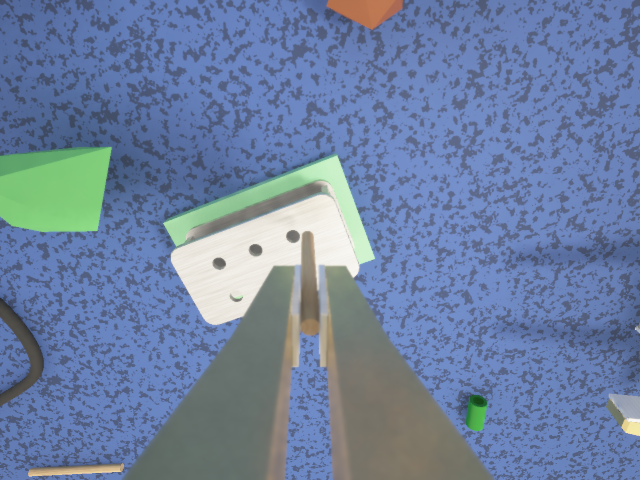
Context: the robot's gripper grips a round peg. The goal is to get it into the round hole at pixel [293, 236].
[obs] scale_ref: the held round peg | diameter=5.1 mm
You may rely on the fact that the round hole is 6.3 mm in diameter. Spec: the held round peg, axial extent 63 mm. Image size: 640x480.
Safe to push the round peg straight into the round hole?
Not yet. Shift the round peg 6 mm left and 7 mm to the far side. Then push it straight in.
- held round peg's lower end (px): (307, 236)
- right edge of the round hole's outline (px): (300, 237)
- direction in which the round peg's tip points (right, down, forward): [-0.03, -0.36, 0.93]
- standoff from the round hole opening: 16 mm
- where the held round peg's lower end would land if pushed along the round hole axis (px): (307, 223)
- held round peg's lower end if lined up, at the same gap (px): (291, 250)
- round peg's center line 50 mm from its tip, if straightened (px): (306, 300)
